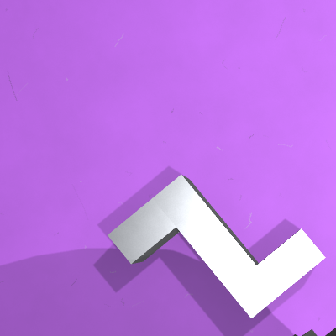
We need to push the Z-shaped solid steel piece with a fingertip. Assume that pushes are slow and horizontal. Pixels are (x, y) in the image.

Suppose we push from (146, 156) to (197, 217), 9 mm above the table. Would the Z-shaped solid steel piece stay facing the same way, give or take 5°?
Yes
